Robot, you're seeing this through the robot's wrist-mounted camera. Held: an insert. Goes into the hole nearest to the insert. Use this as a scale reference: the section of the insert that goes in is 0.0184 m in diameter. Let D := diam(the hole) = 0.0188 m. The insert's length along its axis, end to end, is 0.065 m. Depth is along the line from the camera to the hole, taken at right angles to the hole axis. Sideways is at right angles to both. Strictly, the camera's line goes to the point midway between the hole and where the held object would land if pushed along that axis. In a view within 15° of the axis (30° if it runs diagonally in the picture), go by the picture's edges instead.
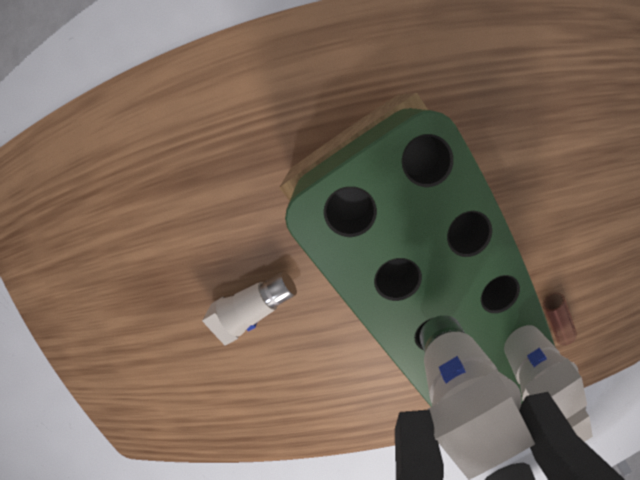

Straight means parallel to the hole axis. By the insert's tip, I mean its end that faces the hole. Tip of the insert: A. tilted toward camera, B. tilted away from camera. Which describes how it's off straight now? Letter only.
B
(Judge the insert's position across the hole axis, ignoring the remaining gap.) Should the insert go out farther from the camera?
Yes
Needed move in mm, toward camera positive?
-10.3 mm
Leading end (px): [440, 333]
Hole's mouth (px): [435, 334]
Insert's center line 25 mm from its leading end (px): [455, 365]
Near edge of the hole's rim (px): [429, 320]
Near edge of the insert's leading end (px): [433, 317]
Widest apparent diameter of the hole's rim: 40 px
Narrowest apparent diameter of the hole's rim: 30 px
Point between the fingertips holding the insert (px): [476, 413]
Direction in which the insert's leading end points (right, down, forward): [0.07, -0.25, 0.97]
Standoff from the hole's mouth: 12.7 mm
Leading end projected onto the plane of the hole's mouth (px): [433, 317]
